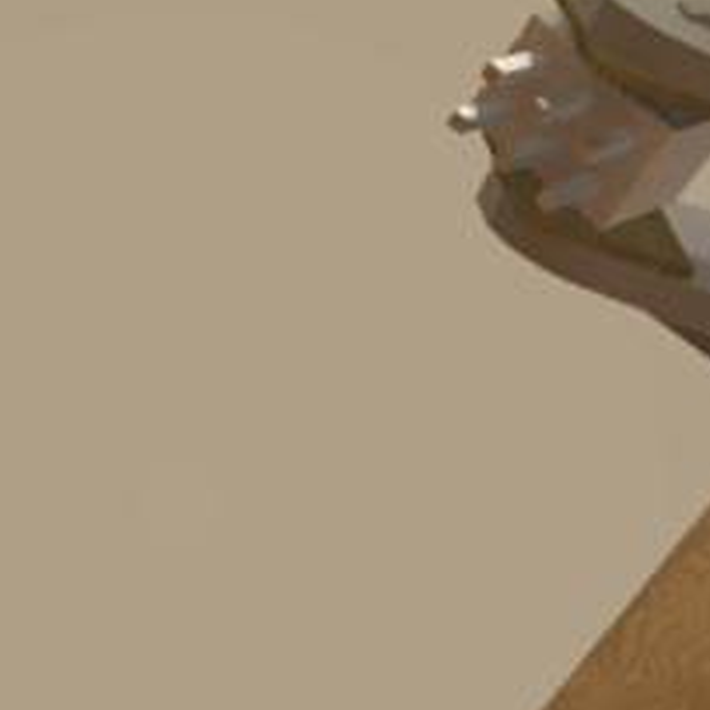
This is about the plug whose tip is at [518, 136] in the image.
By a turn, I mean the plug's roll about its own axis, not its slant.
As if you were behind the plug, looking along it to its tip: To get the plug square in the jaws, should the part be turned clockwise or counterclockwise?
clockwise
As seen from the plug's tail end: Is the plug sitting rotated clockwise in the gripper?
no
